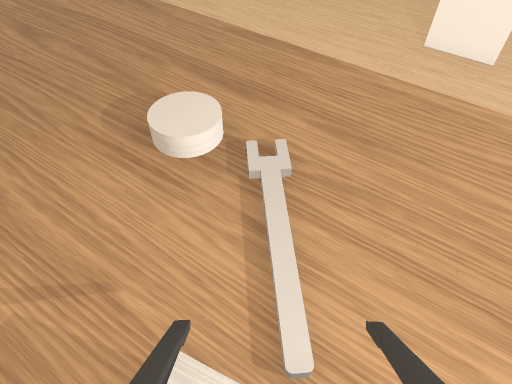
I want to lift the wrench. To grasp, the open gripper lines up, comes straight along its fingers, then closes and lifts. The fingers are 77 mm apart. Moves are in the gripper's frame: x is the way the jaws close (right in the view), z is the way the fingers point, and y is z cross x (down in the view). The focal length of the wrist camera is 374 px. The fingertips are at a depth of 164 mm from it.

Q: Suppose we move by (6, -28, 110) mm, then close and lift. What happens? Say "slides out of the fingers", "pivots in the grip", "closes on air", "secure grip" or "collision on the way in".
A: secure grip
